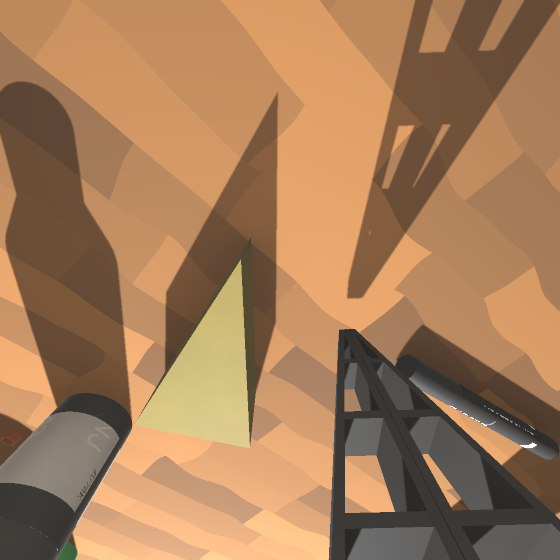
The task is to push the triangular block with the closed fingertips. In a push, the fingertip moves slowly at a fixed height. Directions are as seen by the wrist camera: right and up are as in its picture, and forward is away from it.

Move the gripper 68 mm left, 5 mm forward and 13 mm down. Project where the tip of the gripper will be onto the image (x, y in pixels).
[226, 358]

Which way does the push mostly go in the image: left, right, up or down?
left

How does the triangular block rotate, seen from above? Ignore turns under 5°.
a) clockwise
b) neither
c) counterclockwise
b

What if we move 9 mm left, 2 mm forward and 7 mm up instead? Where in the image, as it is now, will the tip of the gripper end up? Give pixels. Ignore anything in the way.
[328, 325]

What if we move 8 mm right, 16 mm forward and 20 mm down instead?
[352, 364]
